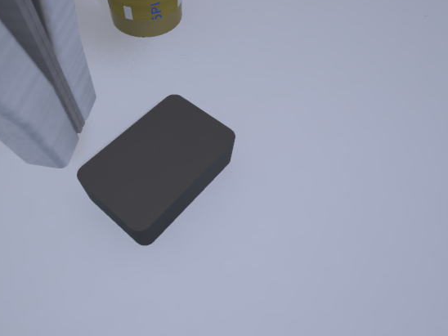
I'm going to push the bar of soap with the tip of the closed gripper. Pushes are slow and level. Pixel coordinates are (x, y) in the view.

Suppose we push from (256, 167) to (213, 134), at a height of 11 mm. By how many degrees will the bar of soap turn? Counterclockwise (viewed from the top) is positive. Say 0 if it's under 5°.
19
